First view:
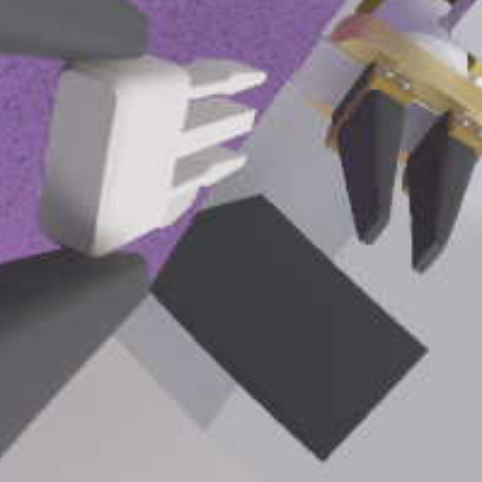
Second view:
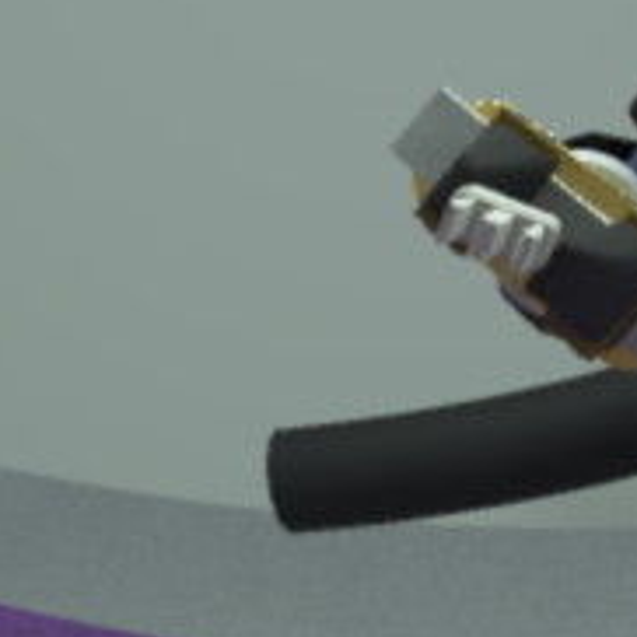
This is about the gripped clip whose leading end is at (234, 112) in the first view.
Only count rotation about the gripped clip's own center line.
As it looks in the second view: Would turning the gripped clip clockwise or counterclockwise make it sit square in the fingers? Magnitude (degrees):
Clockwise, 17°
